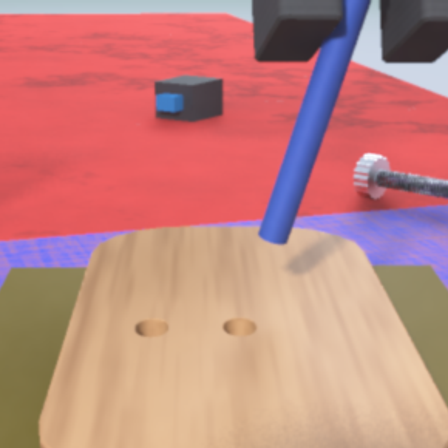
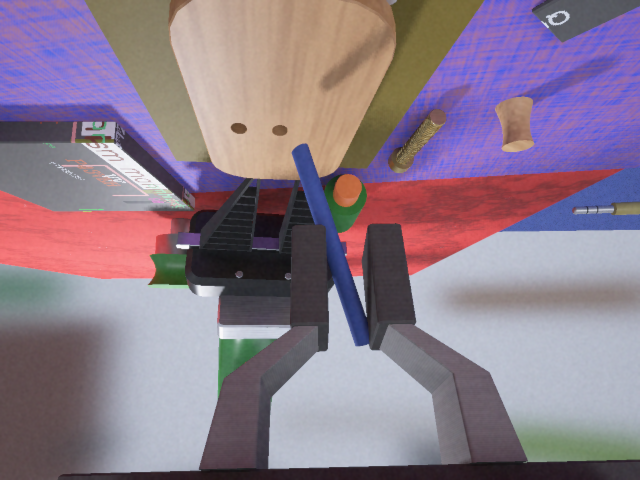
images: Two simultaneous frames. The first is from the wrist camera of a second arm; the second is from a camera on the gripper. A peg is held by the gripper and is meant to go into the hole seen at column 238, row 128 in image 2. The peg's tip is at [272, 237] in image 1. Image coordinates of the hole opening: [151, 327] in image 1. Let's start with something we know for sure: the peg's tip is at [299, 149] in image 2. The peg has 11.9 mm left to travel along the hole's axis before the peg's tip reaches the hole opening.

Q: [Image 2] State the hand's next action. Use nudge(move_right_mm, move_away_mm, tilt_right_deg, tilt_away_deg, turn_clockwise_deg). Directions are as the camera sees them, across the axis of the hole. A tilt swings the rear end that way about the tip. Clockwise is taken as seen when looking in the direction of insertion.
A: nudge(-20.9, 12.0, -18, 1, -14)

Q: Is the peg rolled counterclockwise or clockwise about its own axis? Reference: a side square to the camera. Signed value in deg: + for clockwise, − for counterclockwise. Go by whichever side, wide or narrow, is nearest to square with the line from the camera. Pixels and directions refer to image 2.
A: +26

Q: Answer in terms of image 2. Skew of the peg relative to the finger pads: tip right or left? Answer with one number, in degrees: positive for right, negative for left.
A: -17

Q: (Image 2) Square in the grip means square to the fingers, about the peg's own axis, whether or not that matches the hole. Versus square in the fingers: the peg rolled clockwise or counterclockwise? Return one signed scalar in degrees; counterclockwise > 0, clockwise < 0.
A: -21
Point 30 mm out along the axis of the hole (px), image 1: [145, 144]
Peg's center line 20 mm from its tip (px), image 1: [311, 125]
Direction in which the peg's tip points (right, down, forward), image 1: [-0.32, 0.87, 0.38]
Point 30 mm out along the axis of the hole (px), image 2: [236, 209]
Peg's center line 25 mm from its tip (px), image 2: [323, 219]
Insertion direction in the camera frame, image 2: [-0.01, -0.98, 0.18]
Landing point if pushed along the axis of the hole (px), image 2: [299, 116]
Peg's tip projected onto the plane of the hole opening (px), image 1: [271, 302]

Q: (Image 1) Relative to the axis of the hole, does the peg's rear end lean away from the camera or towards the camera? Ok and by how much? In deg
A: 1° away

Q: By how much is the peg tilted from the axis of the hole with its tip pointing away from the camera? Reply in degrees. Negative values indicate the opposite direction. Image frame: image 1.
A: -1
